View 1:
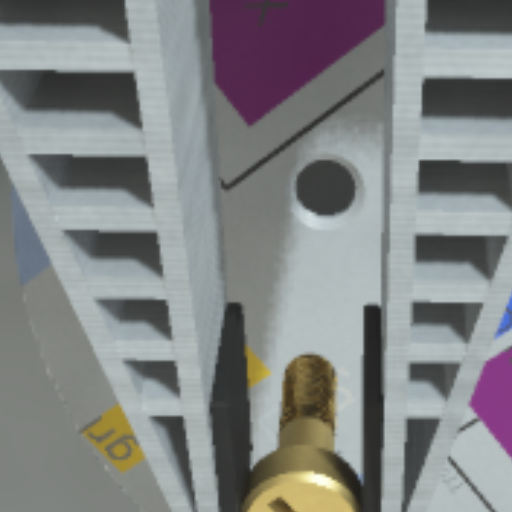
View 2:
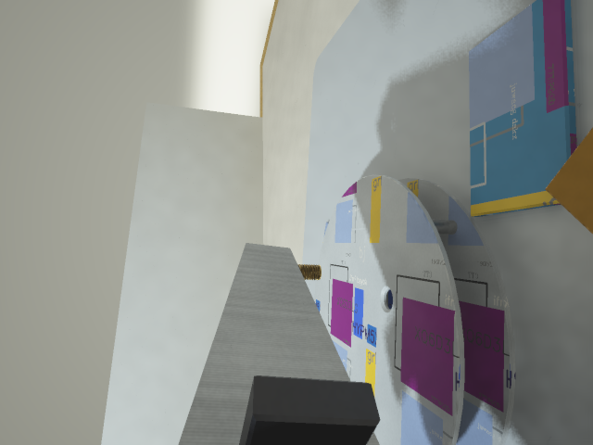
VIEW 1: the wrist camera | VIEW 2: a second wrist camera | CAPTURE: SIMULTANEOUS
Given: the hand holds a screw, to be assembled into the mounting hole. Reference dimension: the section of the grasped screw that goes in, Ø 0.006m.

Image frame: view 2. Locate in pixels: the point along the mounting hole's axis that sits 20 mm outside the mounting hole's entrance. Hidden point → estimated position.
(335, 298)
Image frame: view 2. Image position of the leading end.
(319, 272)
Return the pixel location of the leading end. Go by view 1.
(310, 375)
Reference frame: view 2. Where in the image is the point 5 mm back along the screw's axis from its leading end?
(306, 272)
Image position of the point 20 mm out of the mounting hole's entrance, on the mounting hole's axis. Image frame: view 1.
(321, 258)
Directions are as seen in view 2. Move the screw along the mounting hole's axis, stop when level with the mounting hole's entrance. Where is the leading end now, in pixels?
(375, 274)
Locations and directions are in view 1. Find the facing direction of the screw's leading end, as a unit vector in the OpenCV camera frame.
[-0.03, -0.56, 0.82]
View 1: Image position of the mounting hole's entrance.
(325, 192)
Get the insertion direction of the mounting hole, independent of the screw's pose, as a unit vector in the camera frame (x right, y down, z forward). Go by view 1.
[-0.03, -0.56, 0.82]
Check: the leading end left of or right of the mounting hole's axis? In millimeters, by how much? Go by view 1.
Left, 0.5 mm
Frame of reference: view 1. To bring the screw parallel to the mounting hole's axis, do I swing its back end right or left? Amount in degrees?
0°
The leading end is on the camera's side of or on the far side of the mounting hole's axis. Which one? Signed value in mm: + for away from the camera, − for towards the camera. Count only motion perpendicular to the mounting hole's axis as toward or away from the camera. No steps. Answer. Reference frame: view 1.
12.5
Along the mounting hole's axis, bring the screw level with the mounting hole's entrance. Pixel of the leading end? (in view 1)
(315, 286)
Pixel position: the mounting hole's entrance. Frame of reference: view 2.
(386, 299)
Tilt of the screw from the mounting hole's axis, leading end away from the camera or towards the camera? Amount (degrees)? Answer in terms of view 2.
0°
